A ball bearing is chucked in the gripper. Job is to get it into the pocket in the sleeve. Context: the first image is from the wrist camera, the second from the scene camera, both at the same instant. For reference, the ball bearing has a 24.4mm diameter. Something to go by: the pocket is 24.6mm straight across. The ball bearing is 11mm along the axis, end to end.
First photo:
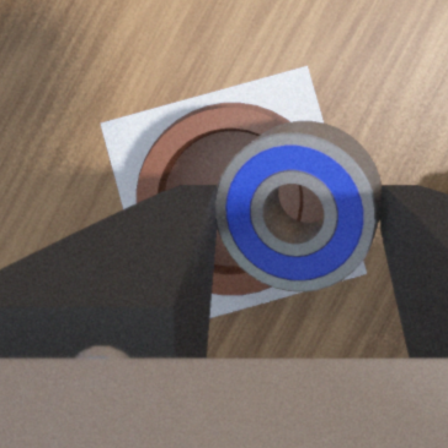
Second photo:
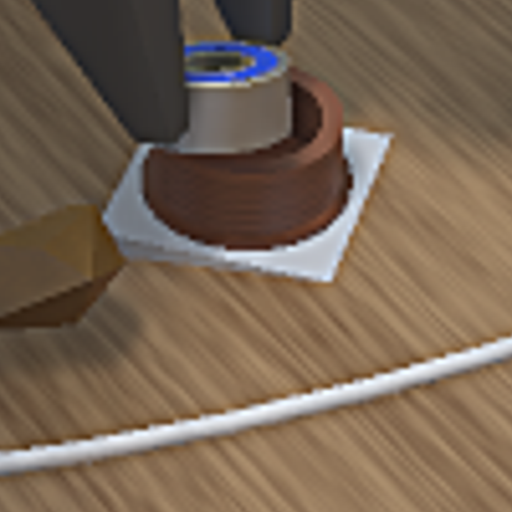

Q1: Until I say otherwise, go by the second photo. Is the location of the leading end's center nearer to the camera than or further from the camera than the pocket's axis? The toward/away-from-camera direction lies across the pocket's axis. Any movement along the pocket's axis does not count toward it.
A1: Nearer

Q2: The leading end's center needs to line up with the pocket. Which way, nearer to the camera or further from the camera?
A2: Further

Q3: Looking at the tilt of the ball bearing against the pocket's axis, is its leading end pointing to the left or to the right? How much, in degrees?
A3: Right, 3.9 degrees

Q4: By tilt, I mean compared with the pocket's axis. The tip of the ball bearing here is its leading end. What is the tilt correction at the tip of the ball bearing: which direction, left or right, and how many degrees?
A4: Left, 3.9°

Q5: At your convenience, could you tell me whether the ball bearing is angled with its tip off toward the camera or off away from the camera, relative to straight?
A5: Toward
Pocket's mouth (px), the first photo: [230, 200]
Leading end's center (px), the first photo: [306, 194]
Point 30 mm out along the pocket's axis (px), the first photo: [221, 210]
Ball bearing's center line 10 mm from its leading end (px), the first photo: [294, 211]
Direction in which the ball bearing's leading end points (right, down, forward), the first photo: [0.24, -0.15, 0.96]
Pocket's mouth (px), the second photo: [249, 115]
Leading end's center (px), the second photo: [216, 129]
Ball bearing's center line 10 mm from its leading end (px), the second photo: [214, 69]
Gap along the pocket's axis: 5.4 mm
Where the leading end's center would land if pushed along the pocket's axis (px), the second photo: [215, 156]
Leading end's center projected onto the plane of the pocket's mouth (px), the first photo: [304, 193]

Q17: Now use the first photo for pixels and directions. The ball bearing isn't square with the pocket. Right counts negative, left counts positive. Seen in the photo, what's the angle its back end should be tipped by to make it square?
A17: -13.6°

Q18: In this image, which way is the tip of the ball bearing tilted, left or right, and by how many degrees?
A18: Right, 13.6 degrees
